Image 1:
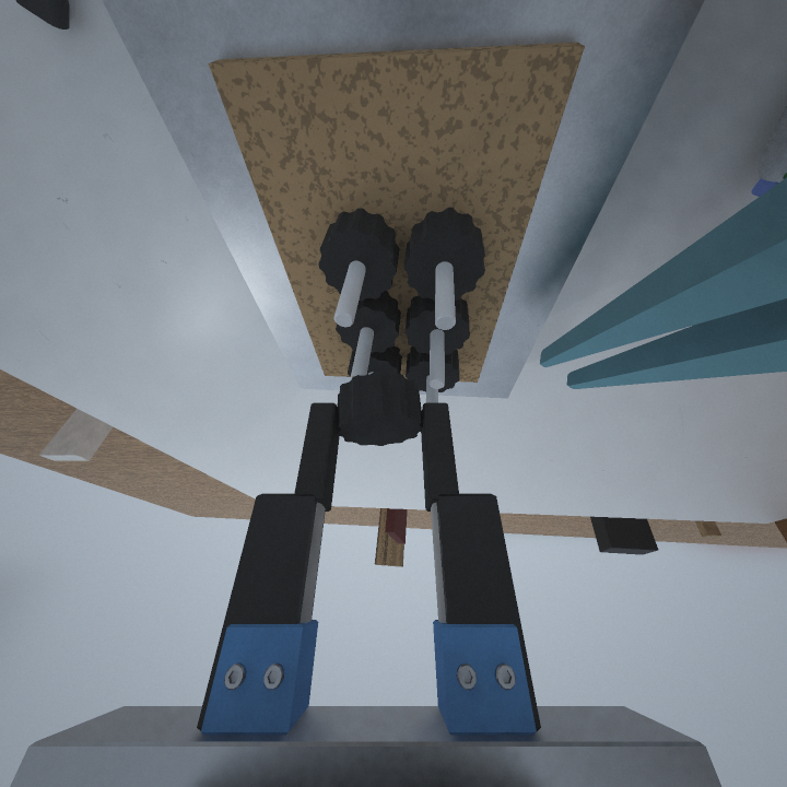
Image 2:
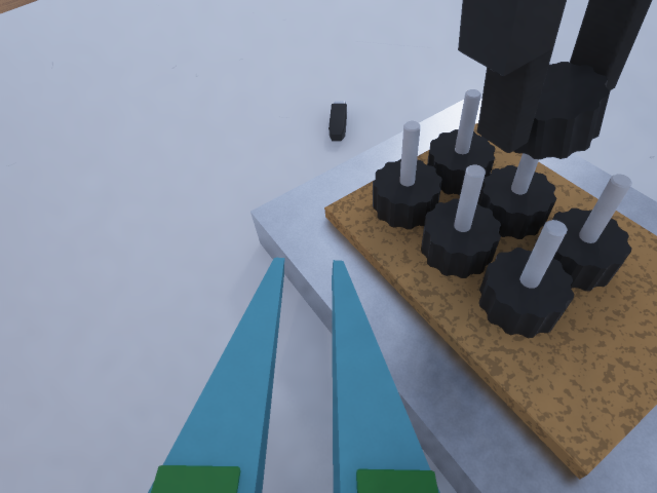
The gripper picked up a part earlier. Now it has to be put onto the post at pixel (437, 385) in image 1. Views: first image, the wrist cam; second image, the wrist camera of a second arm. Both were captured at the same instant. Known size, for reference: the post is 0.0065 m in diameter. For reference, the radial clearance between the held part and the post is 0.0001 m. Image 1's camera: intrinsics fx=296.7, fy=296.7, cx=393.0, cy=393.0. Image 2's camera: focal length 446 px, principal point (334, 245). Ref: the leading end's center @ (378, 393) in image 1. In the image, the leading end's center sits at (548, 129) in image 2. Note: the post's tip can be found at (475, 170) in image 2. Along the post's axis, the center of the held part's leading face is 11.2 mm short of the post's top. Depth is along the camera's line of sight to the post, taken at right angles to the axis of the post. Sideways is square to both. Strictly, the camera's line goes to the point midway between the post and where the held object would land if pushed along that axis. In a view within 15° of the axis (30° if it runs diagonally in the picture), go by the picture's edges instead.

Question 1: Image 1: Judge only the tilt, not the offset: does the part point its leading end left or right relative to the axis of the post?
Left
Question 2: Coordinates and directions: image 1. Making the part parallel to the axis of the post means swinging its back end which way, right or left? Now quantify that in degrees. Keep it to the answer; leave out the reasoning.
9° left
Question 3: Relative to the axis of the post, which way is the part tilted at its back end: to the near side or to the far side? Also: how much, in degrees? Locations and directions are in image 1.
6° to the far side
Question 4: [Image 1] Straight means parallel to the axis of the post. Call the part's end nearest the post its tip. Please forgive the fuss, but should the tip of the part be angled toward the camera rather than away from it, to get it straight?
No
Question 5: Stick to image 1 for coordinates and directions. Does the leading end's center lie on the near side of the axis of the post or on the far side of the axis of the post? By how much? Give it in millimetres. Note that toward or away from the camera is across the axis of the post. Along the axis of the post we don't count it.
7.4 mm to the near side
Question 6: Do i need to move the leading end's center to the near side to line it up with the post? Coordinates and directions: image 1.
No
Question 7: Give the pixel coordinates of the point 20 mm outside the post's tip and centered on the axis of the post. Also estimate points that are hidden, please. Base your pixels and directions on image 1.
(436, 428)
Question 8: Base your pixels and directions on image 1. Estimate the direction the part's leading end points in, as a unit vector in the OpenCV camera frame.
[-0.07, -0.88, 0.48]
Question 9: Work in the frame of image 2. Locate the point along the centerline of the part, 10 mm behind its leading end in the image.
(551, 103)
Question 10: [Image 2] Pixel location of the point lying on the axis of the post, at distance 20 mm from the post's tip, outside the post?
(487, 121)
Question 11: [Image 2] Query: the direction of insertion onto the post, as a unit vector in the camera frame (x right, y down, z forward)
[0.06, 0.62, 0.78]
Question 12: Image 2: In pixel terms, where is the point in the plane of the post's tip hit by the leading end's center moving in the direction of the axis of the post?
(538, 155)
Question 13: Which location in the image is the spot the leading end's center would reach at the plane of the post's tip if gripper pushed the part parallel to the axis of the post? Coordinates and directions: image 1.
(381, 370)
